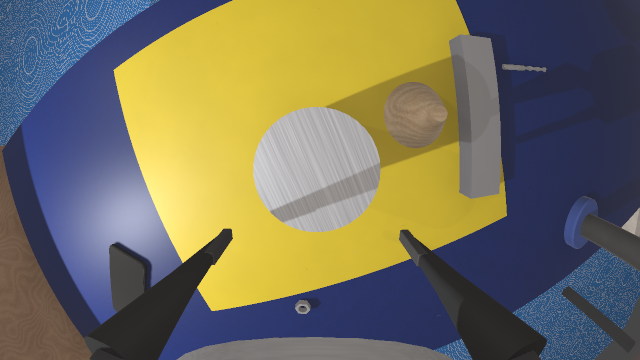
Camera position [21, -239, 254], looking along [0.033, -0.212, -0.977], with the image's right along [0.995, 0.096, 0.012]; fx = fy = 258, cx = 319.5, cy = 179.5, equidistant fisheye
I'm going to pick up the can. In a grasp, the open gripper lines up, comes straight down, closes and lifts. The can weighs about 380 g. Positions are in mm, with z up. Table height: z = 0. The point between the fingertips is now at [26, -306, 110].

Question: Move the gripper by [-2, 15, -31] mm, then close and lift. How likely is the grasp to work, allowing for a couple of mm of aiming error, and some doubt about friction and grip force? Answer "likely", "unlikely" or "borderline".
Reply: borderline

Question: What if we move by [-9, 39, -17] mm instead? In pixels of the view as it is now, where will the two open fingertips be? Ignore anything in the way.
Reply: [227, 168] and [388, 169]

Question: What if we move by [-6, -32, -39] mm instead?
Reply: [240, 249] and [370, 251]

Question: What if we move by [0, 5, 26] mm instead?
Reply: [218, 245] and [414, 246]

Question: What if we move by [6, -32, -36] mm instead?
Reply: [254, 251] and [385, 252]

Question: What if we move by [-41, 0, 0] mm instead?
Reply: [177, 225] and [336, 231]

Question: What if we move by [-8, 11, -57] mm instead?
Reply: [243, 192] and [371, 193]

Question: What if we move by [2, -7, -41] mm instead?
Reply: [250, 221] and [384, 222]

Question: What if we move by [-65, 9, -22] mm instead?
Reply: [163, 198] and [300, 202]
